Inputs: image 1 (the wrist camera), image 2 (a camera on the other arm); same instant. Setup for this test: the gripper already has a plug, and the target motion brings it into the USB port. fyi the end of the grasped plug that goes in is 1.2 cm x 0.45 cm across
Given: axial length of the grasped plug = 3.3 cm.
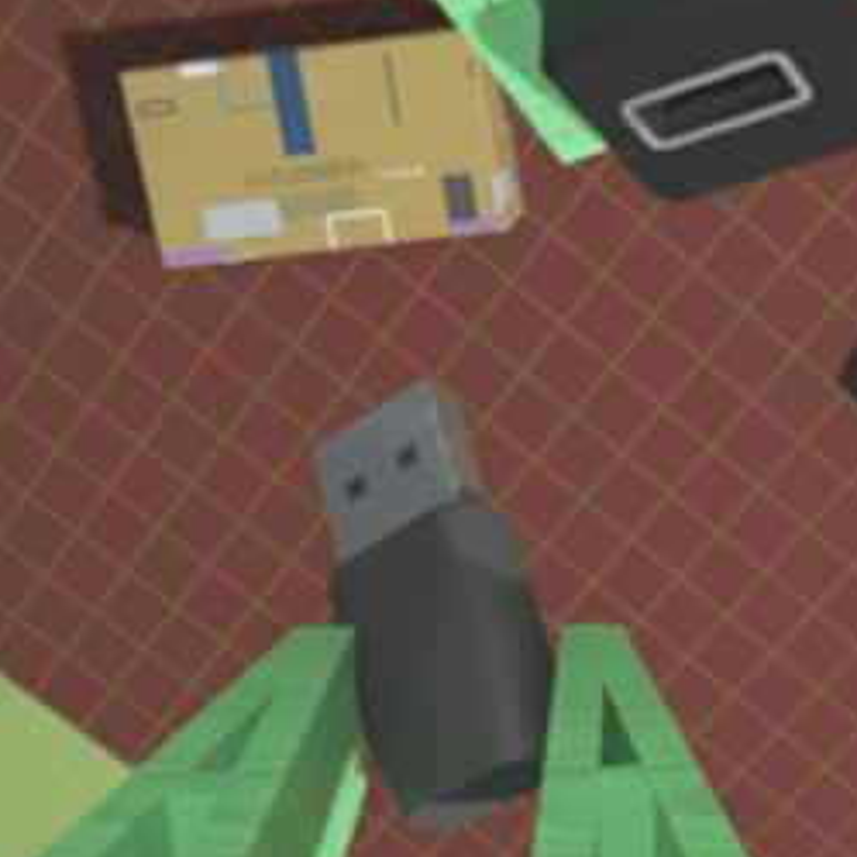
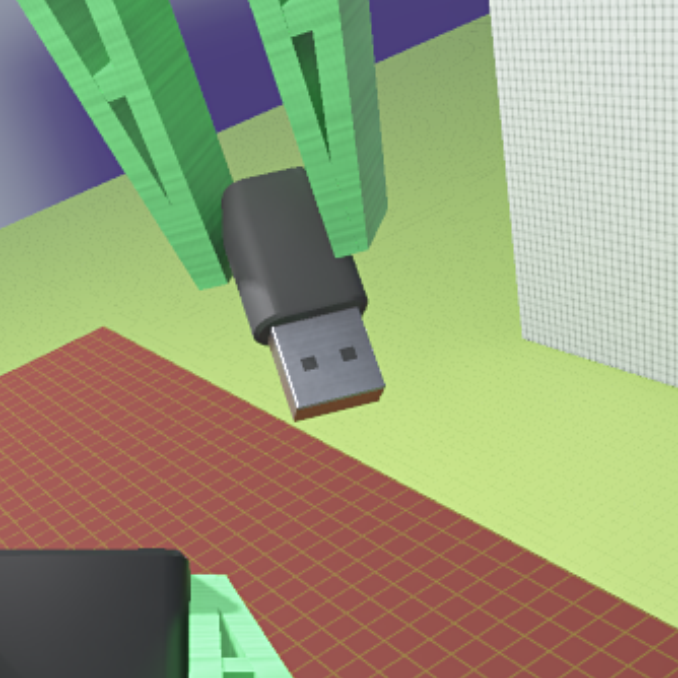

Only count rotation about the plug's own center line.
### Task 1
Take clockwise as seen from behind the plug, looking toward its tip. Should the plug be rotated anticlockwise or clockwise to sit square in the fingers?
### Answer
Clockwise
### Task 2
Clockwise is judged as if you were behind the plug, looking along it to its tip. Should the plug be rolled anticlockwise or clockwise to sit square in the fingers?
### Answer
Clockwise
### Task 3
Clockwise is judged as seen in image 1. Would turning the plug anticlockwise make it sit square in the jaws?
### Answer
No
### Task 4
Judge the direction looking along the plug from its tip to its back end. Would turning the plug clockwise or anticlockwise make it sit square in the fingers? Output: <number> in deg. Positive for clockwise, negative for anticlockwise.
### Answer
-31.9
